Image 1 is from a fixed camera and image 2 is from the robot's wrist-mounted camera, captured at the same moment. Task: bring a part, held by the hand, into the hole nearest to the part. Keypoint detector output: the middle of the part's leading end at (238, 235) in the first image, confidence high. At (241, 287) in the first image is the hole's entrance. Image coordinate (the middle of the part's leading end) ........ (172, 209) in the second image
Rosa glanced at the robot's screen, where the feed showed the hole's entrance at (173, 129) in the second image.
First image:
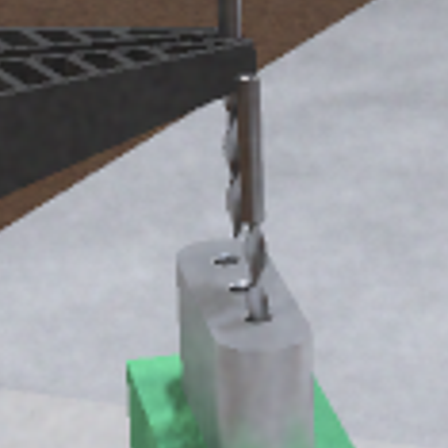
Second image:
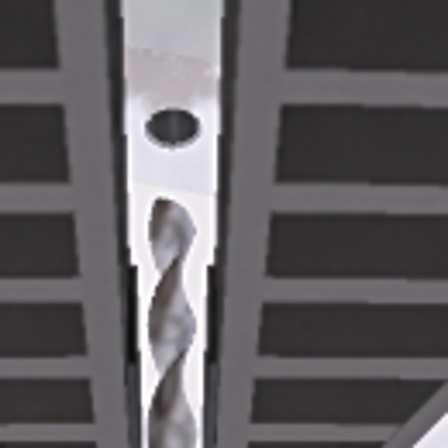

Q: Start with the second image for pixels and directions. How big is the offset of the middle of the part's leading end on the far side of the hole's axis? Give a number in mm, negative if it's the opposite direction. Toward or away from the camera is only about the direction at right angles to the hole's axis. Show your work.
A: The second image: leading end at (172, 209), hole at (173, 129)
The first image: leading end at (238, 235), hole at (241, 287)
Let g be the gap along the axis, d the offset away from the second image's camera, and s the offset to the right in the second image
s ≈ -0.1 mm
In the second image it looks 8.3 mm out along the axis: 0.71 g + 0.7 d = 8.3
In the first image it looks -0.2 mm across the axis (right is positive): 0.89 d - 0.45 s = -0.2
Solving: g = 12.0 mm, d = -0.3 mm
Answer: -0.3

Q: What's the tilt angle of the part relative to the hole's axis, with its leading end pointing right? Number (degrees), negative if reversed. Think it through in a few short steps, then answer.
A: Leading end at (172, 209)
20 mm back along its center line: (172, 366)
If it were straight, that would be at (172, 366)
The difference has a component of 0.1 px left
At about 10.48 px/mm, that's 0.1 / 10.48 = 0.0 mm
Its back end leans asin(0.0 / 20) = 0° that way
Answer: 0

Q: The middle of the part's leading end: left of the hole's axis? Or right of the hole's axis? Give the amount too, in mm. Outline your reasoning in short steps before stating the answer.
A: Leading end at (172, 209), hole at (173, 129)
Gap along the axis ≈ 12.0 mm
Pushed straight in, it lands at (172, 127)
Its miss has a component of 0.7 px left
Scale that way ≈ 9.21 px/mm
Offset = 0.7 / 9.21 = 0.1 mm
Answer: Left, 0.1 mm
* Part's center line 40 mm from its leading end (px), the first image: (230, 53)
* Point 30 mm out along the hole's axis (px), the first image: (235, 154)
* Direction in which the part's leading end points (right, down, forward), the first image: [0.04, 0.96, 0.28]
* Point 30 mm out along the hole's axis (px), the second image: (173, 350)
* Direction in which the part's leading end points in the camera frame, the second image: [0.00, -0.87, 0.49]
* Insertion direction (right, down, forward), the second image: [0.00, -0.87, 0.49]
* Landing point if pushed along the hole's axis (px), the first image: (240, 288)
